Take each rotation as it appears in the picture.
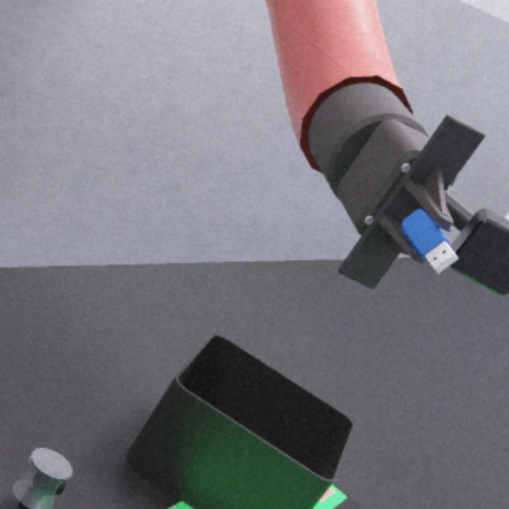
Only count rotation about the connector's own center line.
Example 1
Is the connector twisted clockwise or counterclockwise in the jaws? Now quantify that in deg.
clockwise, 19°
